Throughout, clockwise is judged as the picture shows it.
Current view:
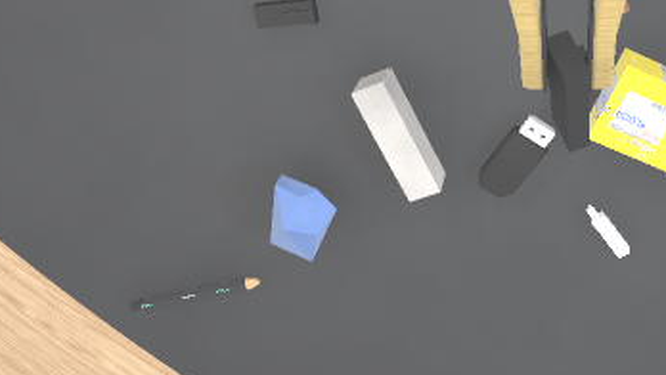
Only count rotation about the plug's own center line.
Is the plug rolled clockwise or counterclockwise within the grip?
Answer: counterclockwise
